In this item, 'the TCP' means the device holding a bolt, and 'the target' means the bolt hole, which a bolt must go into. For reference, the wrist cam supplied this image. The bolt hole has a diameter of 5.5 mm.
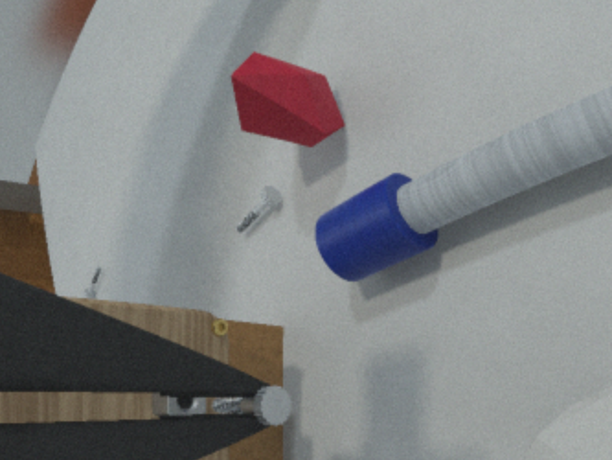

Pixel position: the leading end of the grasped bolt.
(218, 405)
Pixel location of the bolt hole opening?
(187, 400)
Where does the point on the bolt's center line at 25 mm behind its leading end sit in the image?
(273, 405)
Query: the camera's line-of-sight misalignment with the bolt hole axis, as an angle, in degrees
29°
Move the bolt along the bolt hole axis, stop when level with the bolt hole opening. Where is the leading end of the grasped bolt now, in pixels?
(200, 405)
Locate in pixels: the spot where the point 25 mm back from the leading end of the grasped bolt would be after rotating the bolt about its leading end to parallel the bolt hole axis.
(273, 405)
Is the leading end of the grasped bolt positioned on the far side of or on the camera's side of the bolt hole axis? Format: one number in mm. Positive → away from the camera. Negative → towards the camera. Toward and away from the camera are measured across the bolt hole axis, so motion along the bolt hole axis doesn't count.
4
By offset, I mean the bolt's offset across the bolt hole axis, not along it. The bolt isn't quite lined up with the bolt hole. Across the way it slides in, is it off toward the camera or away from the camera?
away
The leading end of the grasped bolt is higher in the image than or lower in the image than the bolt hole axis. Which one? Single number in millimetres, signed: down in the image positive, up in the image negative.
2
